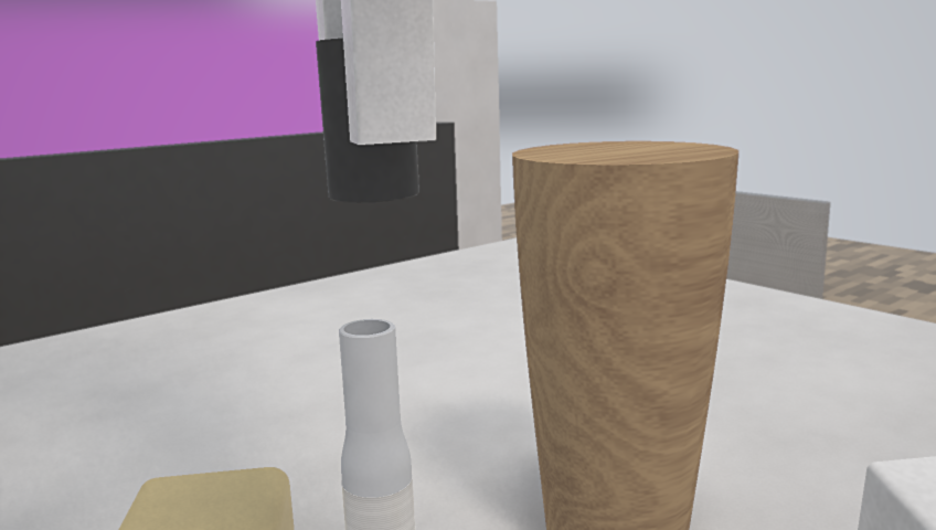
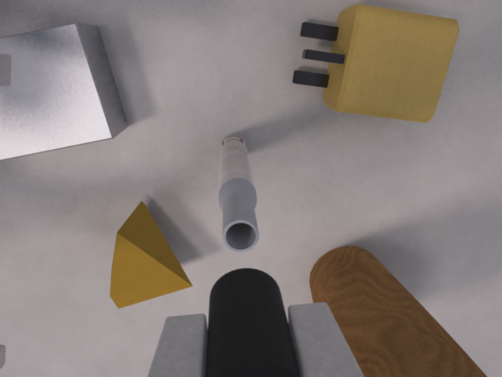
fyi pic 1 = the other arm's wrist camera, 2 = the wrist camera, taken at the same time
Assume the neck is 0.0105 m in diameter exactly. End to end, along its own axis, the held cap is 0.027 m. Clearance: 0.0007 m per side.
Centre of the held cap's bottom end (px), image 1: [374, 195]
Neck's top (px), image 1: [367, 327]
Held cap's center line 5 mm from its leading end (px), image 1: [372, 167]
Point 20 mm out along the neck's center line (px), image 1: [359, 221]
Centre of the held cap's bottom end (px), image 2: [245, 298]
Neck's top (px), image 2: [240, 236]
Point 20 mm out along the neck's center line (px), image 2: [243, 276]
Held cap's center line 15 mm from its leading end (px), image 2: [249, 346]
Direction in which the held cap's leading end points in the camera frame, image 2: [-0.07, -0.34, 0.94]
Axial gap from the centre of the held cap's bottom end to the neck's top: 24.4 mm
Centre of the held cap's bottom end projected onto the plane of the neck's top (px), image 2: [241, 245]
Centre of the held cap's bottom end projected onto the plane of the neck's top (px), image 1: [382, 325]
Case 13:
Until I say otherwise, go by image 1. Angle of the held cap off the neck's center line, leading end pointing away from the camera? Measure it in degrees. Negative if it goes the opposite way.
0
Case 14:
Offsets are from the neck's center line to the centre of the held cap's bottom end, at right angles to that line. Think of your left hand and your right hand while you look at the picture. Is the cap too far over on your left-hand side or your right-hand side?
It's too far over on the right-hand side.
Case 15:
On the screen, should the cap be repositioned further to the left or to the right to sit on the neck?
It should be repositioned further to the left.
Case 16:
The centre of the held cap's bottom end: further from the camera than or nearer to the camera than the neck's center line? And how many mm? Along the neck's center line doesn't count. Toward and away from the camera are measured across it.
Further, 0.5 mm
